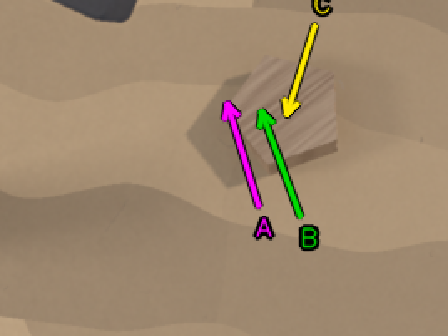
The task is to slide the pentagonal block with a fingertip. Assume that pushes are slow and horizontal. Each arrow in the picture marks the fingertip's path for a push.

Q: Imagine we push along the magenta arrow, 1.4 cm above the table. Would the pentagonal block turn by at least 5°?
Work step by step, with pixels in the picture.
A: The push goes from [258, 205] to [227, 104].
In the picture, it goes mostly up.
The center of mass is at [286, 114].
The push's line passes left of the center of mass.
Pushing up, left of the center of mass, turns it clockwise.
Answer: Yes.
